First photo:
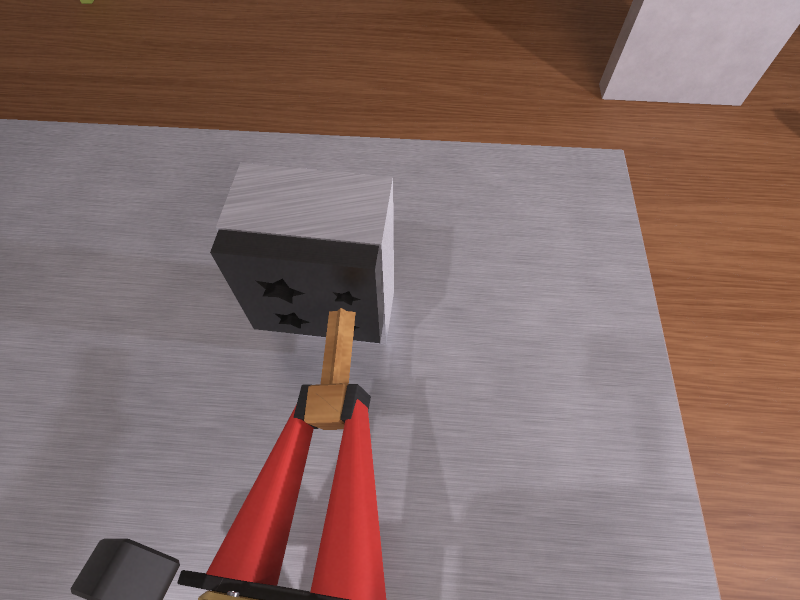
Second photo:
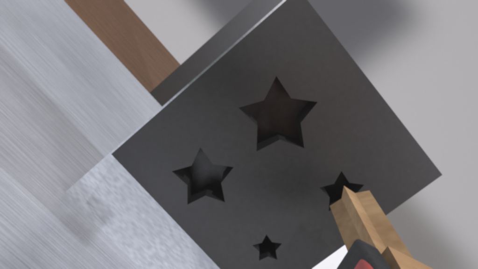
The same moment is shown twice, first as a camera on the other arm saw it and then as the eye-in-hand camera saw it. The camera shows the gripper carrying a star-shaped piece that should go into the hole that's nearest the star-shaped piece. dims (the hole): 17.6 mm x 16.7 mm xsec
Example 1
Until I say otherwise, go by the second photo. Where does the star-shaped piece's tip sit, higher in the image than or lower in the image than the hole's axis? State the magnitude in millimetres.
0 mm
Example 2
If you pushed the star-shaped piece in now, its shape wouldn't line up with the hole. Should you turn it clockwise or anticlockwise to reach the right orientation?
Turn it clockwise.
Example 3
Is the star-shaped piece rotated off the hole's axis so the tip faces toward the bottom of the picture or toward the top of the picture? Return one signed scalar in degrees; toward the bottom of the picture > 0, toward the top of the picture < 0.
-6
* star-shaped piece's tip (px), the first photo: [343, 313]
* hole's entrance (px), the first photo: [345, 298]
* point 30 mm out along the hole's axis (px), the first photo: [336, 344]
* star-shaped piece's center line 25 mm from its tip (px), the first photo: [338, 354]
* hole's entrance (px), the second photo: [341, 193]
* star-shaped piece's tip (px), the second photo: [351, 203]
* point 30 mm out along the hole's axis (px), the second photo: [365, 228]
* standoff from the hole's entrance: 11 mm
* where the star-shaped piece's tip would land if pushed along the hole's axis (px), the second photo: [344, 192]
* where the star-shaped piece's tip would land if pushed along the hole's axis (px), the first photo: [346, 297]
